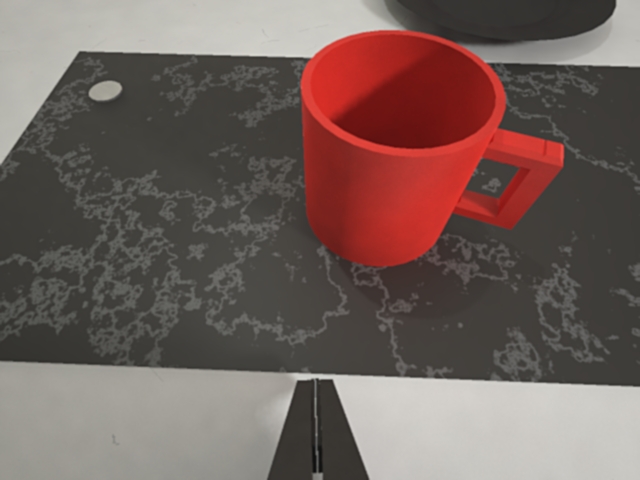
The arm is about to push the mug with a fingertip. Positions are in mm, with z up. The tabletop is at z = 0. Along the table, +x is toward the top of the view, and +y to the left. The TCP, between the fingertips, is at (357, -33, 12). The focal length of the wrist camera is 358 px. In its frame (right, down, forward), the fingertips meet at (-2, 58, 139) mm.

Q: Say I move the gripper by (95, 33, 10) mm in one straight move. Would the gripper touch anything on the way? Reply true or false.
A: false

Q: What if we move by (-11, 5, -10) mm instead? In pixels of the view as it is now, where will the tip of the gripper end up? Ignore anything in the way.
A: (303, 425)

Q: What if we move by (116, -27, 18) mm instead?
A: (368, 142)

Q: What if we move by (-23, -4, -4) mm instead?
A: (326, 460)
